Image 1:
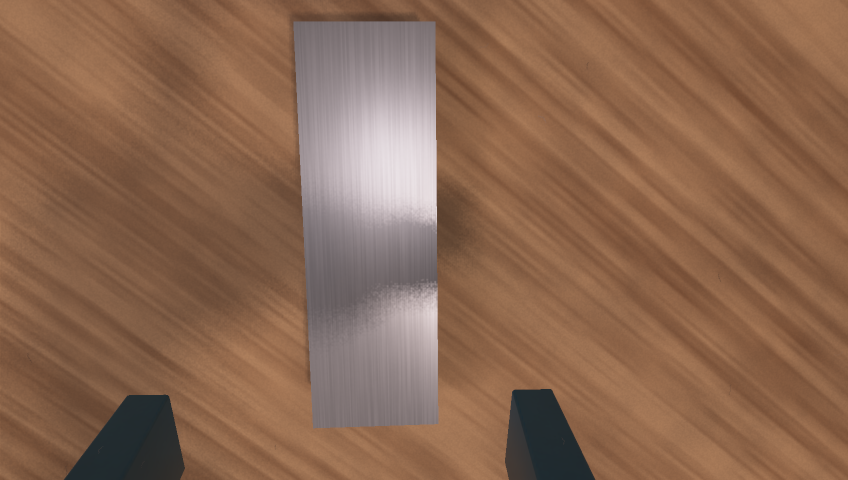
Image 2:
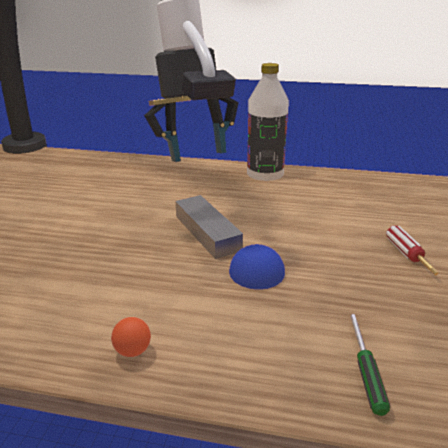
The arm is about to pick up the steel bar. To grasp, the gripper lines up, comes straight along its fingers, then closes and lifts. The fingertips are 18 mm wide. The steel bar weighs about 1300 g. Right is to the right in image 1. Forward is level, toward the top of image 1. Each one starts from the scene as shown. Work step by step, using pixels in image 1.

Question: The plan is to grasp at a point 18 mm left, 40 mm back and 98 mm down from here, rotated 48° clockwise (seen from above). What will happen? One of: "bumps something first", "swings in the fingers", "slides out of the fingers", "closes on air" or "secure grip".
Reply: Open fingertips: (264, 339) and (379, 454)
Their height above the table: 14 mm
Way in: clear.
The fingers overlap it by 14 mm from their tips.
They meet a corner or a slope.
That's too steep for friction to hold.
Answer: slides out of the fingers

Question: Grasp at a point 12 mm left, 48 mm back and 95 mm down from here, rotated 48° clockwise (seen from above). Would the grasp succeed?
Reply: Open fingertips: (280, 364) and (395, 479)
Their height above the table: 18 mm
Way in: clear.
The fingers overlap it by 11 mm from their tips.
They meet a corner or a slope.
That's too steep for friction to hold.
Answer: No

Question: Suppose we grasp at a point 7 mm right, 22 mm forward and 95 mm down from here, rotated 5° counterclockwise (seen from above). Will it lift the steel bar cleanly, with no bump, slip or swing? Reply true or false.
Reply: Open fingertips: (301, 242) and (478, 228)
Their height above the table: 17 mm
Way in: clear.
The fingers overlap it by 14 mm from their tips.
Width at the pads: 43 mm
Once gripped, the pads press on it head-on.
Weight: about 1300 g
Center of mass: (372, 229)
The pads can hold that.
Answer: true

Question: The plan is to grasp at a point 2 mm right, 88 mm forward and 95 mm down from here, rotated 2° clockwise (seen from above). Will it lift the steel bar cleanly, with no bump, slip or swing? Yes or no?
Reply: Open fingertips: (275, 30) and (464, 41)
Their height above the table: 17 mm
Way in: clear.
The fingers overlap it by 14 mm from their tips.
Width at the pads: 44 mm
Once gripped, the pads press on it head-on.
Weight: about 1300 g
Center of mass: (372, 229)
That's more twist than the pads can resist.
Answer: No
